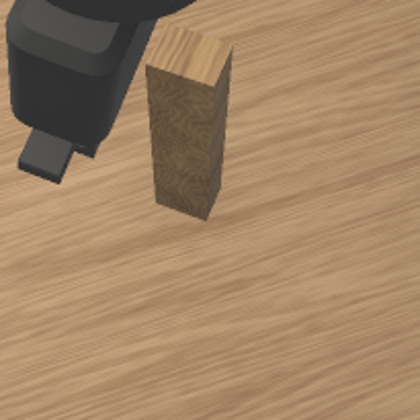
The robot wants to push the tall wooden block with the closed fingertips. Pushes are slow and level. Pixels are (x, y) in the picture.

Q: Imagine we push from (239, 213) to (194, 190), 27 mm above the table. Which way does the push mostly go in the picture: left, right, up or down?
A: left

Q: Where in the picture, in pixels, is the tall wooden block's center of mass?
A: (188, 135)

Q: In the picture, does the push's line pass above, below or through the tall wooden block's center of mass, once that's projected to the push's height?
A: Below it

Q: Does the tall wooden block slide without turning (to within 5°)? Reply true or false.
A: false
